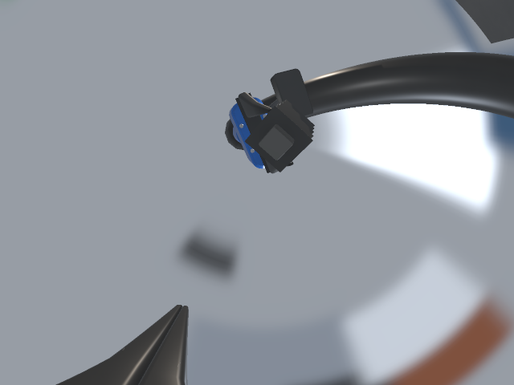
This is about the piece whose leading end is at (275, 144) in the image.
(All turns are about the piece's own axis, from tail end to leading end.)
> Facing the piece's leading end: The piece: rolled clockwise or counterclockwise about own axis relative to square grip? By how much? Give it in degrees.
counterclockwise, 28°
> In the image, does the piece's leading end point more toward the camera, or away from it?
toward
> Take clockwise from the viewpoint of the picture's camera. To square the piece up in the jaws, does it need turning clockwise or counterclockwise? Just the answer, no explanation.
clockwise
